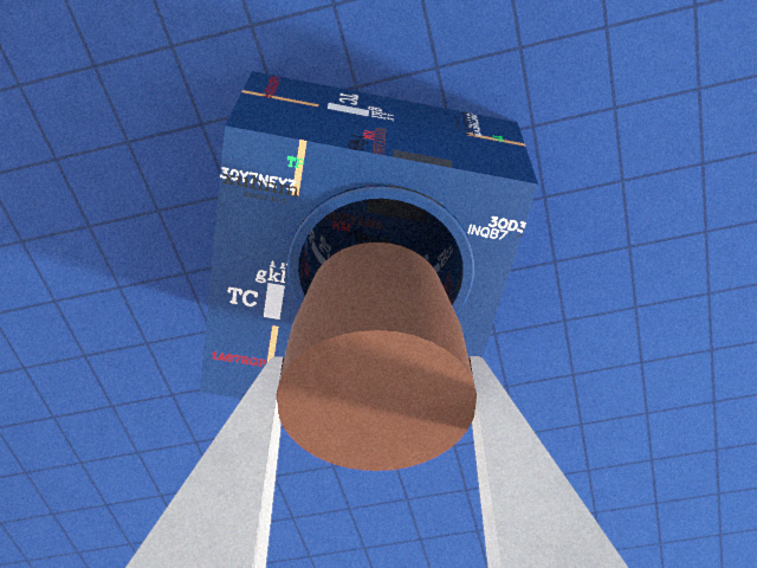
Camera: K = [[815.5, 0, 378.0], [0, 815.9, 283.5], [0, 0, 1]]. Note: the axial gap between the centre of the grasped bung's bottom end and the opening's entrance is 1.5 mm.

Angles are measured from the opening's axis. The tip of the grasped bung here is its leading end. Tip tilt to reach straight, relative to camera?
6° away from the camera.

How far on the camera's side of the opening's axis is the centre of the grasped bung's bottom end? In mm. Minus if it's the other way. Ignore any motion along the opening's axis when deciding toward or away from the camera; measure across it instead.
-4

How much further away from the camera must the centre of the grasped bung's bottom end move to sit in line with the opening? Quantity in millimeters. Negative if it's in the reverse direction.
-4

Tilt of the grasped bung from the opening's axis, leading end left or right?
Left

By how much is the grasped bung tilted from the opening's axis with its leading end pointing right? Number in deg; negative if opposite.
-2
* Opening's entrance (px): (380, 272)
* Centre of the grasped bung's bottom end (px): (376, 296)
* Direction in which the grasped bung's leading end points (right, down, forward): [0.00, -0.62, 0.79]
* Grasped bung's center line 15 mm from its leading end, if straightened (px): (374, 343)
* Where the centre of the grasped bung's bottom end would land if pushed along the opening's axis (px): (376, 292)
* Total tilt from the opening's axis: 6°
